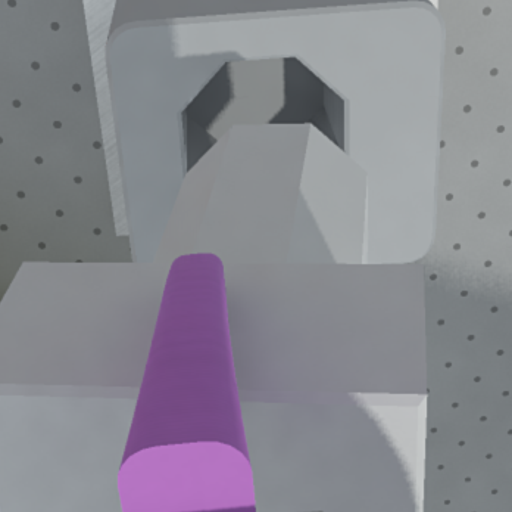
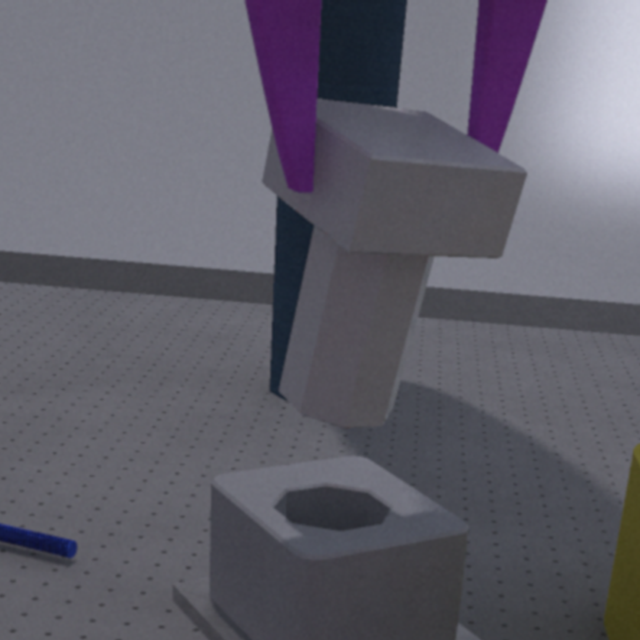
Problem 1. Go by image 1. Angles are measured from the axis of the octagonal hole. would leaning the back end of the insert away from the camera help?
no

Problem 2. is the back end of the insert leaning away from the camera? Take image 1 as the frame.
yes

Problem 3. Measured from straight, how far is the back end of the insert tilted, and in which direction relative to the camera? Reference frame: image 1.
3°, away from the camera

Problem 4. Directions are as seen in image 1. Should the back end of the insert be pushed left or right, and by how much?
Right, 11°

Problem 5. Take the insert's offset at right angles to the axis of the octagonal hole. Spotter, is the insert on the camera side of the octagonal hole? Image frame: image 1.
Yes

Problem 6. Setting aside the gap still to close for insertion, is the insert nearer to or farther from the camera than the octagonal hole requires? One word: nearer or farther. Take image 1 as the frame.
nearer

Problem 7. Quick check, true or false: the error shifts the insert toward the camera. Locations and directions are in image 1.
True
